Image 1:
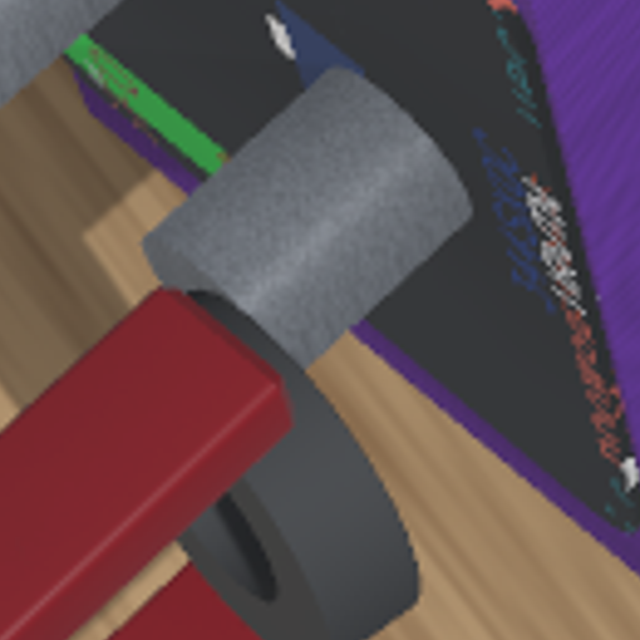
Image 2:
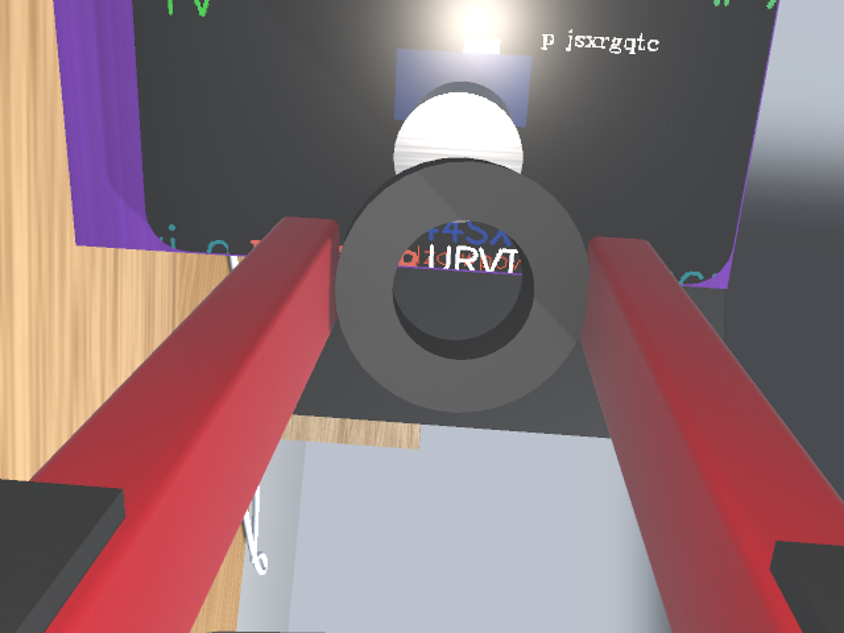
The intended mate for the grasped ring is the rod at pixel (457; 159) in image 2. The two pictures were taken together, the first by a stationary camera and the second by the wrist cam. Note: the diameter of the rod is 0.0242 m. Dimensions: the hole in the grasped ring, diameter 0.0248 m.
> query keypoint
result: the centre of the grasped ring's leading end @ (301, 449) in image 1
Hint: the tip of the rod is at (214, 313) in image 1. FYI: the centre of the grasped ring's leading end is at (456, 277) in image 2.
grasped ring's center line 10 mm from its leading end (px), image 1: (231, 498)
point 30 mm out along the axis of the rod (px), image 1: (25, 486)
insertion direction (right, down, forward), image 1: [0.67, -0.67, 0.31]
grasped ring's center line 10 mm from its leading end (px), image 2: (462, 288)
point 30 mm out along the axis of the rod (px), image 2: (453, 189)
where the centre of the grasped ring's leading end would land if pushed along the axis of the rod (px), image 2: (457, 268)
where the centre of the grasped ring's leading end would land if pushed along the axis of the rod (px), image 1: (337, 415)
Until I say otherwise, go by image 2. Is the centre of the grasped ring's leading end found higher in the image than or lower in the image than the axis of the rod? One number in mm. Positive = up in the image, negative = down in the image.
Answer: -21
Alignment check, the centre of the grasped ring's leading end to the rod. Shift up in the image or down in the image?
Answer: up
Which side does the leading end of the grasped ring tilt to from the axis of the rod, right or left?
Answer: left
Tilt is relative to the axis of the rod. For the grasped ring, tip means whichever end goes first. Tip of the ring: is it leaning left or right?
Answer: Left.
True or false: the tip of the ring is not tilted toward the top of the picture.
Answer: True
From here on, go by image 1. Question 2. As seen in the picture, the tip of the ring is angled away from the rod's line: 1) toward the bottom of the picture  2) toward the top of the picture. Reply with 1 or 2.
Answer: 1
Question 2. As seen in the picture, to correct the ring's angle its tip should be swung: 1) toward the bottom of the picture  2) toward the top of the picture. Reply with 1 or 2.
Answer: 2
